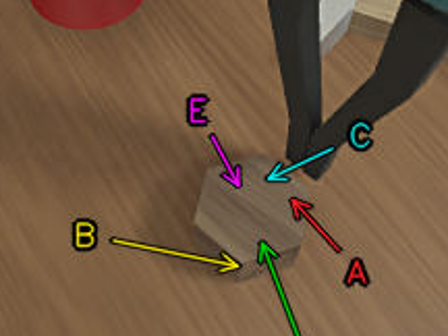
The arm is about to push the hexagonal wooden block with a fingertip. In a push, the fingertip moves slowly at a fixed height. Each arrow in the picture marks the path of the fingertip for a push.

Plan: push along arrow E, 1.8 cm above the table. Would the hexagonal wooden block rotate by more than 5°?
No.
